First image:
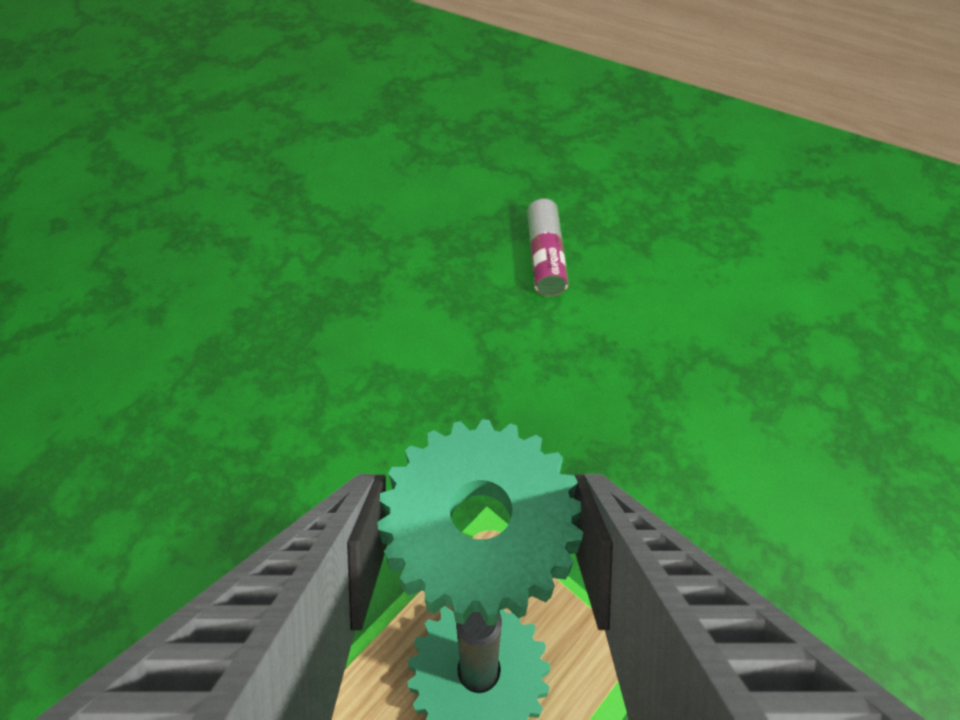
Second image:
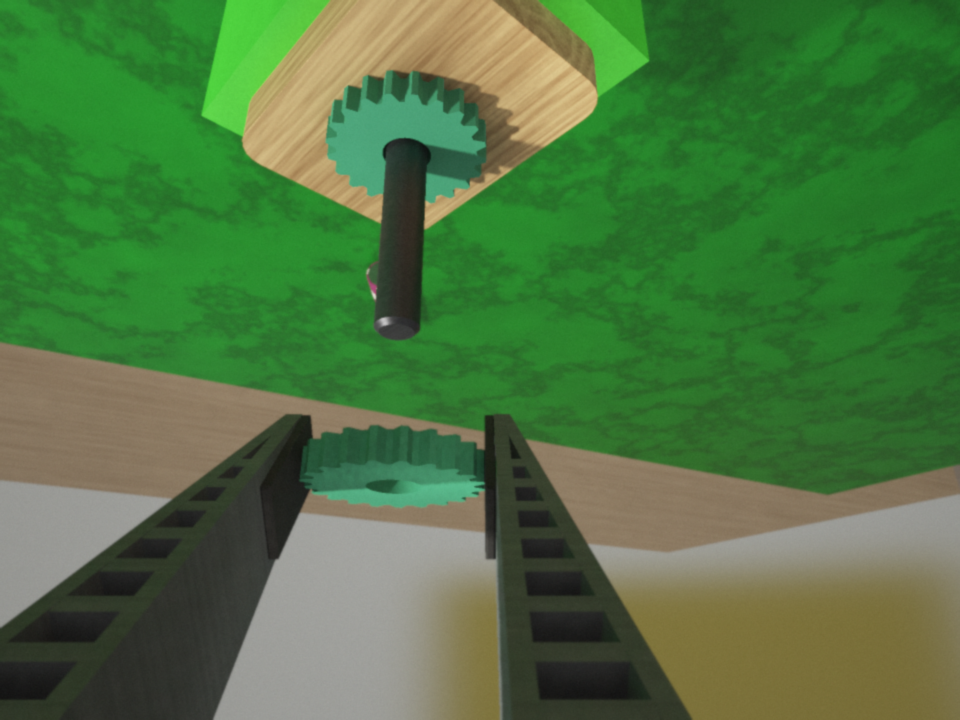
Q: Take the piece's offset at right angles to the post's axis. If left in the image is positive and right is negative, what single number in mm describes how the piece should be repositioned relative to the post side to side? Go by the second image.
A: +1.2 mm
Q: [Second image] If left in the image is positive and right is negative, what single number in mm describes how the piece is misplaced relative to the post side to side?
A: -1.2 mm
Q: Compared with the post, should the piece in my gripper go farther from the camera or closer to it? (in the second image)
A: It should go closer to the camera.
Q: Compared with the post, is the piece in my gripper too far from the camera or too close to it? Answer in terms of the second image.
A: It's too far from the camera.
